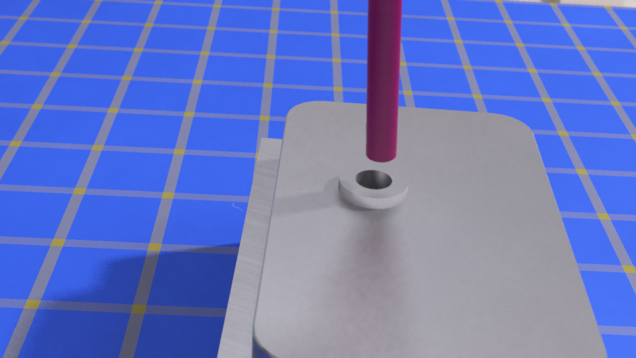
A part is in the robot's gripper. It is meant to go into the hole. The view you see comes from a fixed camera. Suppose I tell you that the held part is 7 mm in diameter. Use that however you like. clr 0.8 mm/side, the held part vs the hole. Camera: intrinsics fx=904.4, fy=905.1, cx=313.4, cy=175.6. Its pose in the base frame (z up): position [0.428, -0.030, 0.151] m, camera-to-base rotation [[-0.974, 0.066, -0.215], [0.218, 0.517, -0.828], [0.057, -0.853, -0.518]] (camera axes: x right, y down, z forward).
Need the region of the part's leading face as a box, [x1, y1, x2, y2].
[365, 145, 396, 162]
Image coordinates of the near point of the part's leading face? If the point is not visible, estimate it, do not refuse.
(380, 162)
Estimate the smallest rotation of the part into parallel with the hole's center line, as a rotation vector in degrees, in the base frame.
[3, -5, 0]
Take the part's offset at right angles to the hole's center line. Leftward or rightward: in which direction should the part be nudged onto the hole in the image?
Leftward
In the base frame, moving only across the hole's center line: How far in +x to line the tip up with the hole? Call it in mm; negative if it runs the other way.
1
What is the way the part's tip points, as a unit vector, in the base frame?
[-0.09, -0.05, -0.99]
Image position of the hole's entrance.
(373, 179)
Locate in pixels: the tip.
(381, 153)
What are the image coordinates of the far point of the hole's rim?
(374, 170)
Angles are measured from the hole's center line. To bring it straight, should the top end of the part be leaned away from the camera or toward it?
Lean it 4.2 degrees away from the camera.
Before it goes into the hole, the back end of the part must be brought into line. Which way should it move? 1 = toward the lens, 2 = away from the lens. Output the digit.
2
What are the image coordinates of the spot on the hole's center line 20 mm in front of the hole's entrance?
(381, 103)
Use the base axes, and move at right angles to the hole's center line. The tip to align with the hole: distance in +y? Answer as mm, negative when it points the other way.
-1
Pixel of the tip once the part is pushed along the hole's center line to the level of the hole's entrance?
(378, 181)
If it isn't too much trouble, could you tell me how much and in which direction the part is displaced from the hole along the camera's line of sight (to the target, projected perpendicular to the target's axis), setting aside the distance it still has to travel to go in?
1 mm toward the camera
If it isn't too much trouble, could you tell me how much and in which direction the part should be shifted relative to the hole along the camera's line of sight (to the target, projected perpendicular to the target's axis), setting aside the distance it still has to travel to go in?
1 mm away from the camera
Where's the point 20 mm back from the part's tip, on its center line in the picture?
(383, 76)
